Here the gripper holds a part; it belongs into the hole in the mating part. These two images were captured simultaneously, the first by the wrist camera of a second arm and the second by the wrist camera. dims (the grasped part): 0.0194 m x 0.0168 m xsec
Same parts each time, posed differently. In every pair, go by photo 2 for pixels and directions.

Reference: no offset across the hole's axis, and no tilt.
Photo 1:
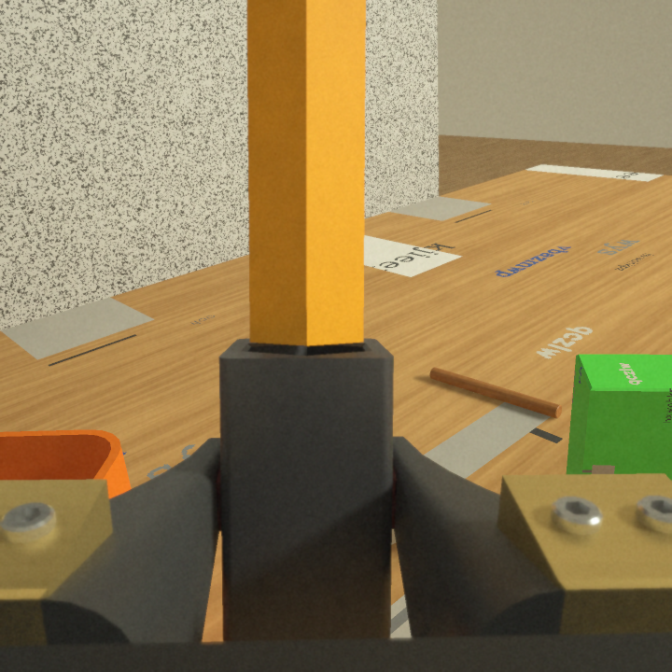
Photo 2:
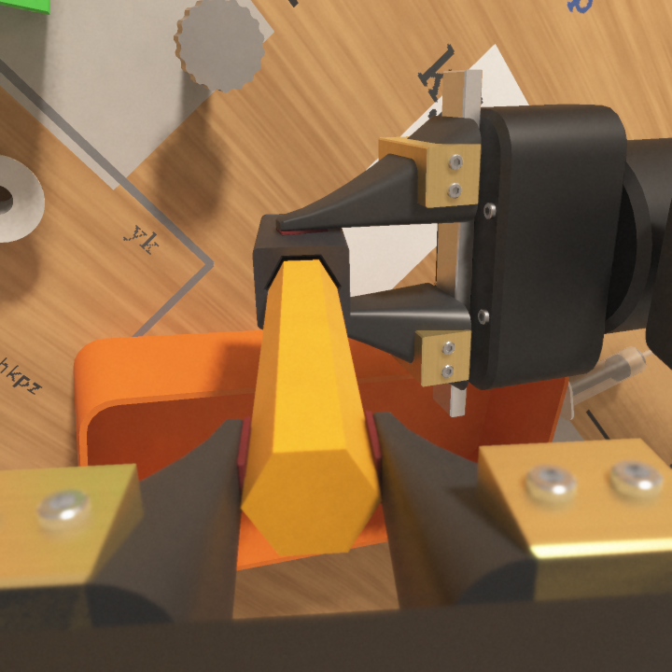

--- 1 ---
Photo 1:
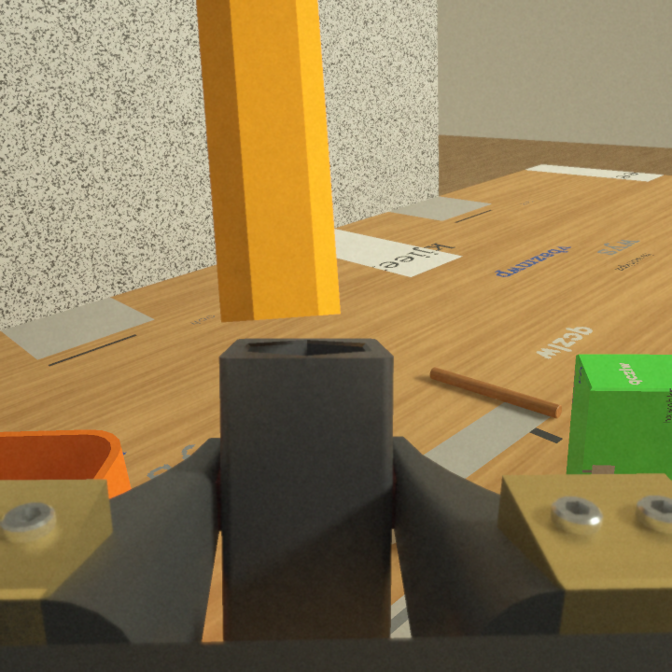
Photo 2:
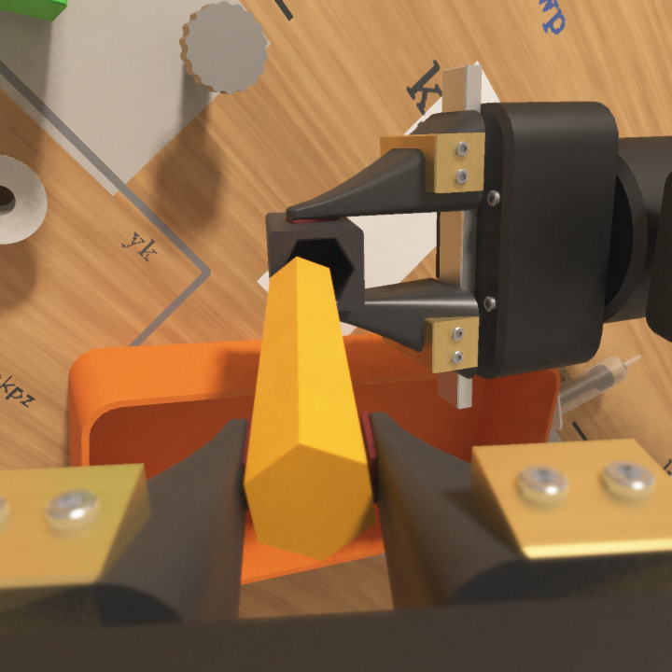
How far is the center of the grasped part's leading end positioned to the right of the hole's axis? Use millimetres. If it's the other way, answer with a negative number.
-4.8
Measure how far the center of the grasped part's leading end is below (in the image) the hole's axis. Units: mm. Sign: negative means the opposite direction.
+4.2
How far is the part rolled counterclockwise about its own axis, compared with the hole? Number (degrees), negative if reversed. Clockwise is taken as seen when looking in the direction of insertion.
-23
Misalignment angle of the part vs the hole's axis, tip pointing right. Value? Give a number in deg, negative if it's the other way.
+3
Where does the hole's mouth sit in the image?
(317, 271)
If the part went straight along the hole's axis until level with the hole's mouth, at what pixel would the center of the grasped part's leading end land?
(301, 286)

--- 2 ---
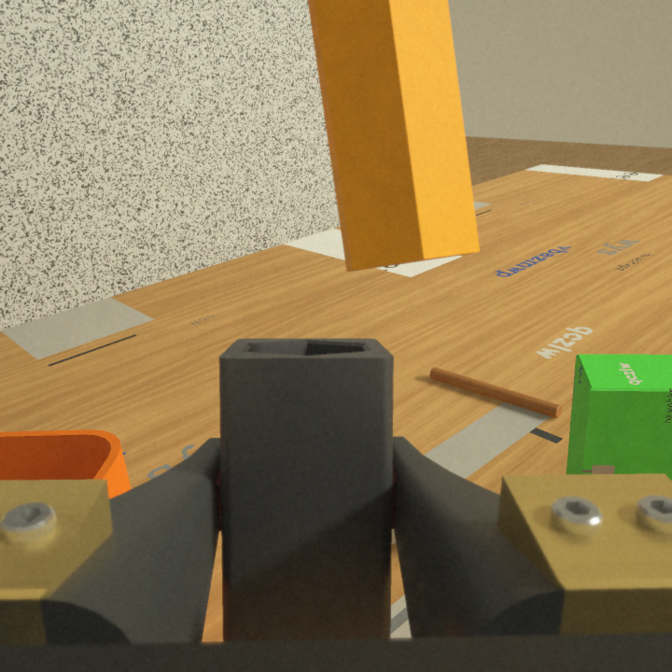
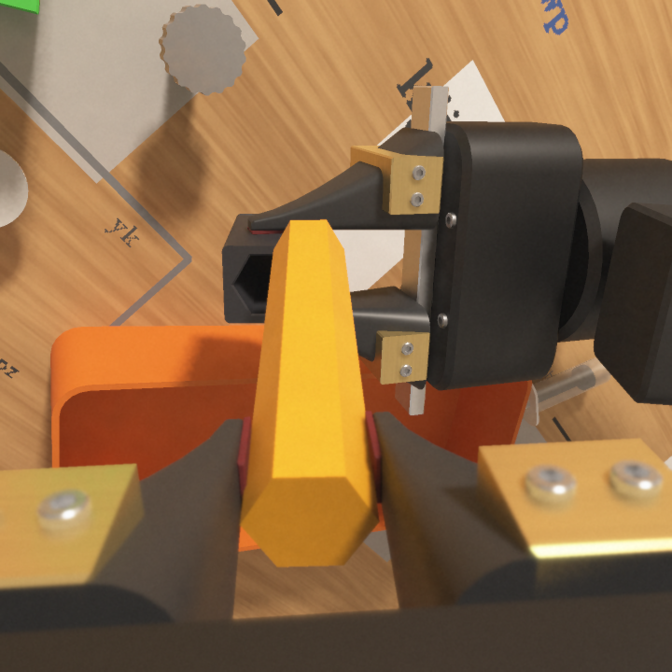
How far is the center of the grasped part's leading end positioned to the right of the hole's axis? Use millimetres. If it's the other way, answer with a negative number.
+12.0
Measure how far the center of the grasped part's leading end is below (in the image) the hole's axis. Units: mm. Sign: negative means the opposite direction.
-13.9
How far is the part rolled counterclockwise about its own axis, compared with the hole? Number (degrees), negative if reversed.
+1
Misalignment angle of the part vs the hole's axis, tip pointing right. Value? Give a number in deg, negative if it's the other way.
+1
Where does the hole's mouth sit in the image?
(268, 285)
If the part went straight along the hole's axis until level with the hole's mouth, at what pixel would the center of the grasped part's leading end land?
(308, 239)

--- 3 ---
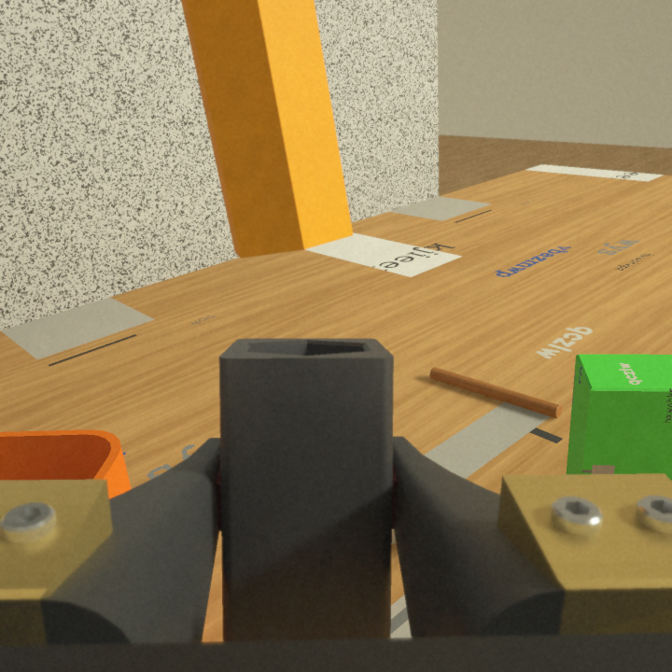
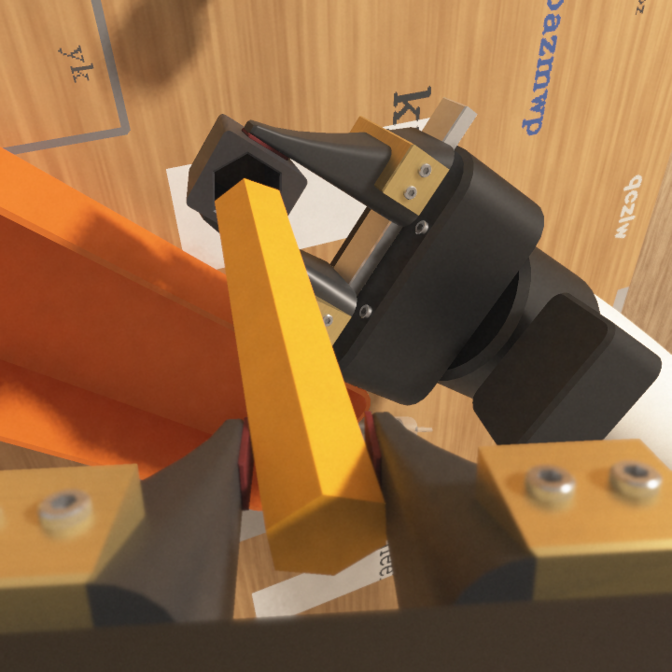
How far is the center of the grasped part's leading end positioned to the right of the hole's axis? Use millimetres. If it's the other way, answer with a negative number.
-0.5
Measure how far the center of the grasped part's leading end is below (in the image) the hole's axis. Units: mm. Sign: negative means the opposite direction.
+2.3
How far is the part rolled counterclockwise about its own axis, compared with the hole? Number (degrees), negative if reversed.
+10
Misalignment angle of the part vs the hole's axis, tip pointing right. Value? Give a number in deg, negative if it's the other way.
-2
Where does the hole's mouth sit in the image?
(247, 192)
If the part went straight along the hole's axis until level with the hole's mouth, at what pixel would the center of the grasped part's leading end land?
(246, 200)

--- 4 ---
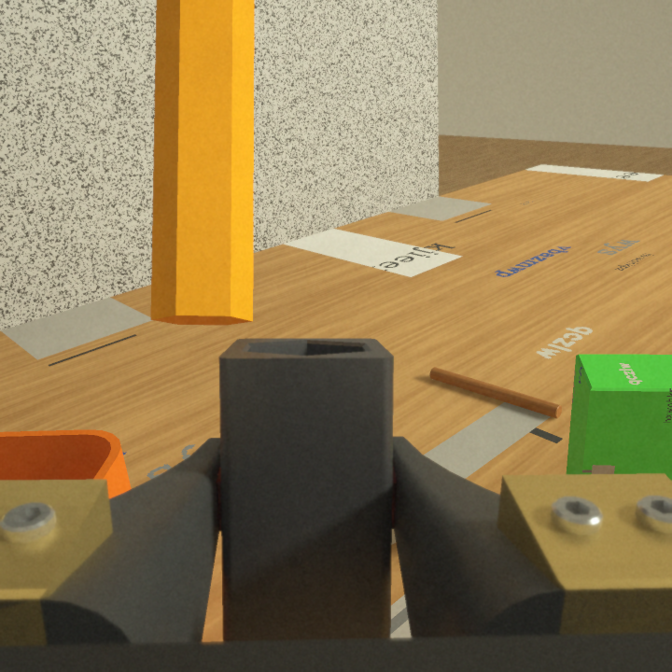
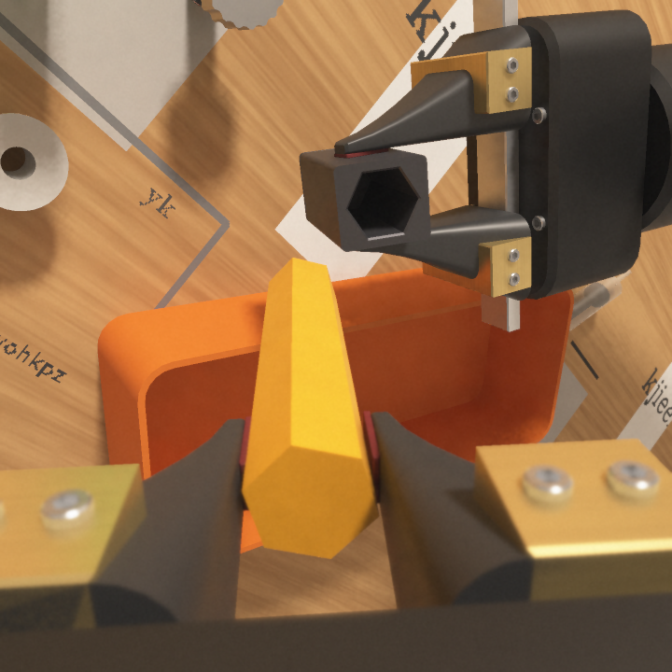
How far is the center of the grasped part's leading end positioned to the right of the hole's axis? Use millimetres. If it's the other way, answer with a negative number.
-24.1
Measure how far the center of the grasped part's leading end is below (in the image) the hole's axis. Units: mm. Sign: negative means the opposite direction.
+22.9
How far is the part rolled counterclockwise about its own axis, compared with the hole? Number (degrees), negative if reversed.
-20
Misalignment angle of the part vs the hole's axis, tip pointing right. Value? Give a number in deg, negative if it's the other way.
+10
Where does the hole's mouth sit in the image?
(383, 203)
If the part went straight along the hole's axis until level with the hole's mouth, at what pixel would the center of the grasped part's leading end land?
(301, 287)

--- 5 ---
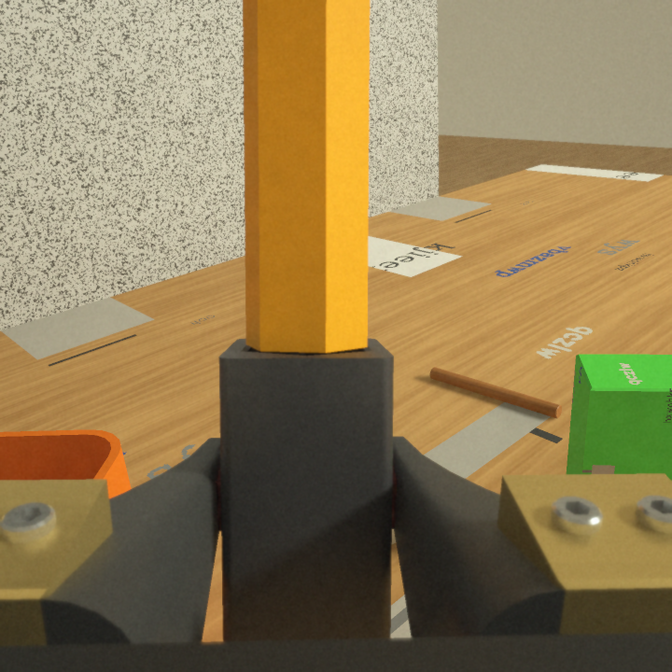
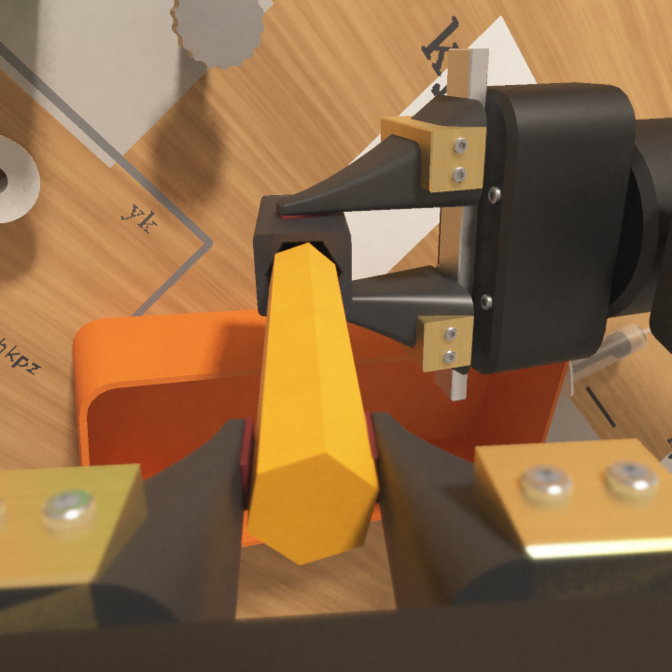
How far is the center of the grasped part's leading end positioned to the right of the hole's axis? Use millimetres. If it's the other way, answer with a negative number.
-0.5
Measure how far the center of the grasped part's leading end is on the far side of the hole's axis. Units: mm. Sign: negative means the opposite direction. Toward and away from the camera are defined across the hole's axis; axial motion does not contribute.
+0.2
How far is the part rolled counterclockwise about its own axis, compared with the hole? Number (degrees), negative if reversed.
+17
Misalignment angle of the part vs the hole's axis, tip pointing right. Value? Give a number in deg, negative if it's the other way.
0
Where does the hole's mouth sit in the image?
(303, 274)
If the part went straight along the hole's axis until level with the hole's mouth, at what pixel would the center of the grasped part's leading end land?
(302, 275)
